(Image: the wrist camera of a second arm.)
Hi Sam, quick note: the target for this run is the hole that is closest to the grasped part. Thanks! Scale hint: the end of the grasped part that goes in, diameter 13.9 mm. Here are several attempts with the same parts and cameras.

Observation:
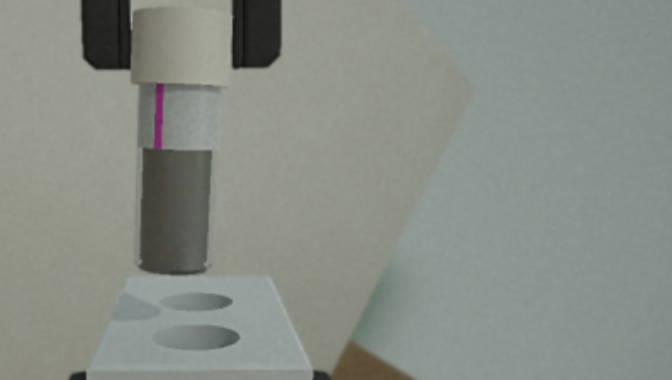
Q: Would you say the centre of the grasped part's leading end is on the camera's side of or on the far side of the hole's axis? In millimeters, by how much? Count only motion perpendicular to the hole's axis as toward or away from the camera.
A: 3.1 mm to the far side
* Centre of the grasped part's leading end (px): [172, 267]

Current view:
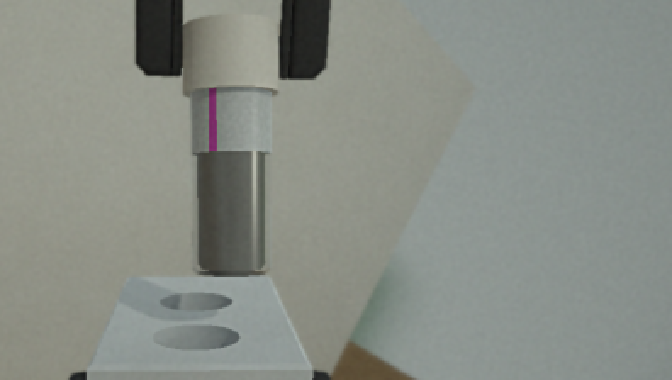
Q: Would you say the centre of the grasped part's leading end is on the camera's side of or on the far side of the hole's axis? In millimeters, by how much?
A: 3.3 mm to the far side
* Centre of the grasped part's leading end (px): [231, 273]

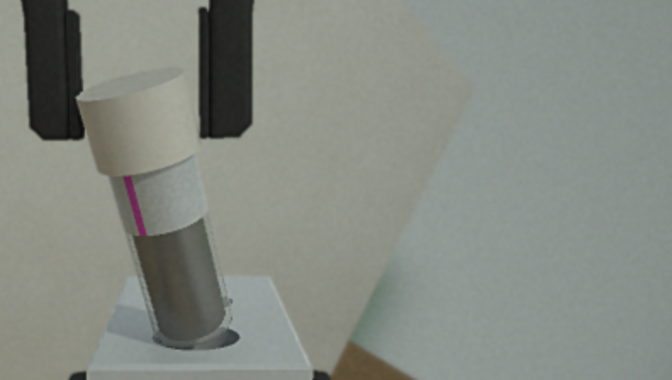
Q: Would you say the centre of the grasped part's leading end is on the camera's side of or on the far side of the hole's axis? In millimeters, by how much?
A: 1.6 mm to the camera's side
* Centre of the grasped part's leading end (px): [194, 327]

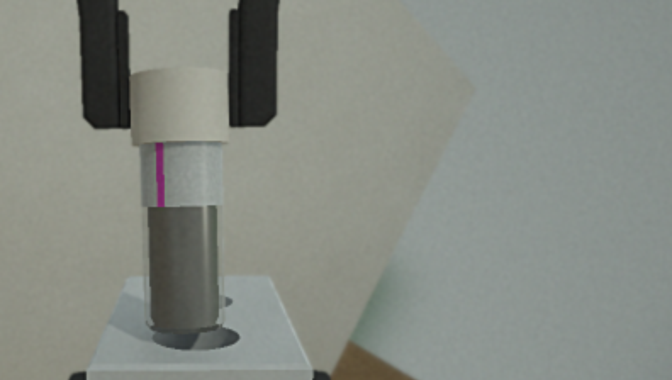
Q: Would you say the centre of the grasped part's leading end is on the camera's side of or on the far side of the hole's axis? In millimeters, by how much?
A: 0.8 mm to the camera's side
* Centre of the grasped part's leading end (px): [185, 327]

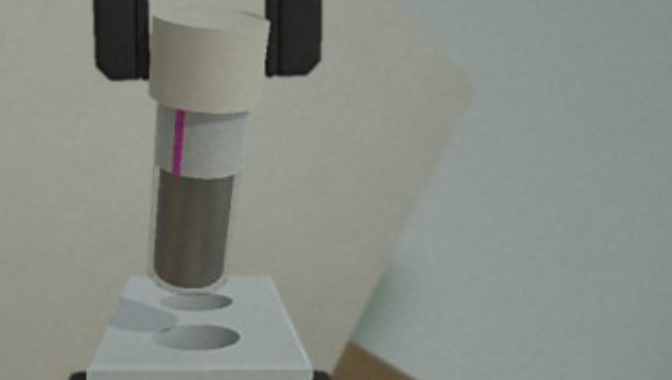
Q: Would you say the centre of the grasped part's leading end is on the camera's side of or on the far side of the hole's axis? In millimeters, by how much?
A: 1.5 mm to the camera's side
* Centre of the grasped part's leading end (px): [187, 276]

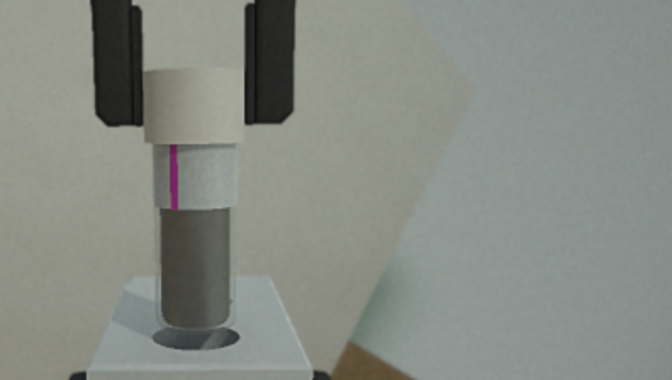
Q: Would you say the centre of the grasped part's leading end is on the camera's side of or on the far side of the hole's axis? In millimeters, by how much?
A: 0.0 mm
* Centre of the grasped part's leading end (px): [195, 324]

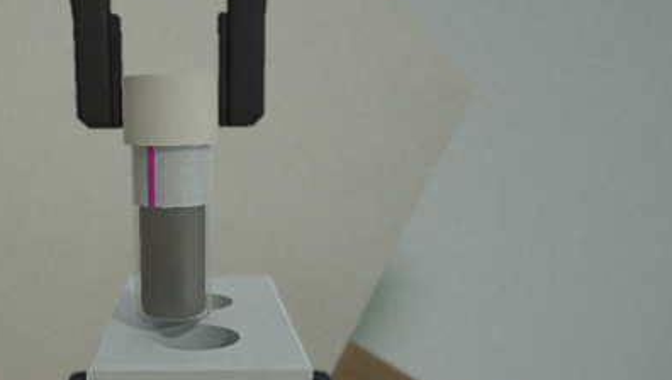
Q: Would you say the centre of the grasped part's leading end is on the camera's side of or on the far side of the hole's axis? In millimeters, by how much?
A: 7.2 mm to the far side
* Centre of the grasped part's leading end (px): [173, 315]

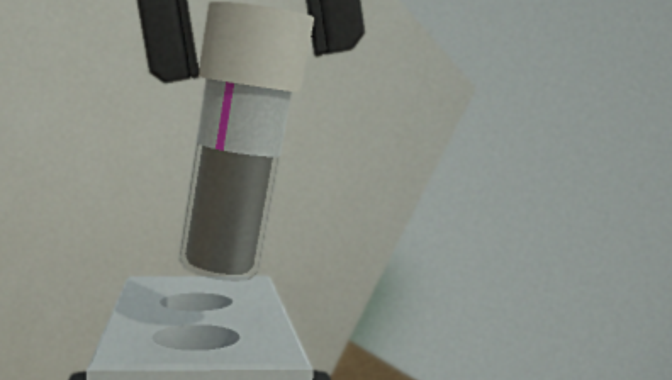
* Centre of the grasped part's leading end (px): [217, 269]
